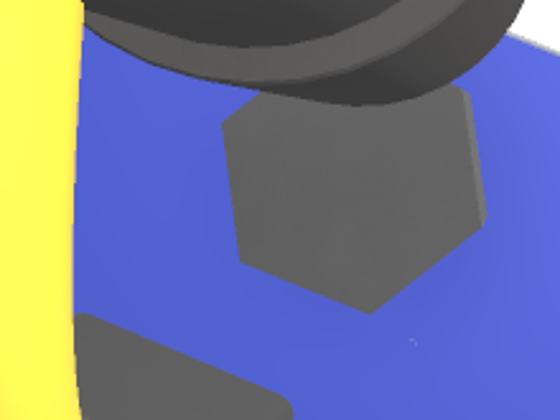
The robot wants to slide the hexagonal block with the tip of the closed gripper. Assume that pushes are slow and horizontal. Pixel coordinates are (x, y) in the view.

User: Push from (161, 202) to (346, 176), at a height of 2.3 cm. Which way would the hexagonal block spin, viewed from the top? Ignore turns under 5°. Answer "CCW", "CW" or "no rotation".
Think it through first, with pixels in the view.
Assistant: In the view, it goes mostly right.
The center of mass is at (363, 172).
The push's line passes through the center of mass.
Pushing right, through the center of mass, slides it with almost no turn.
Answer: no rotation
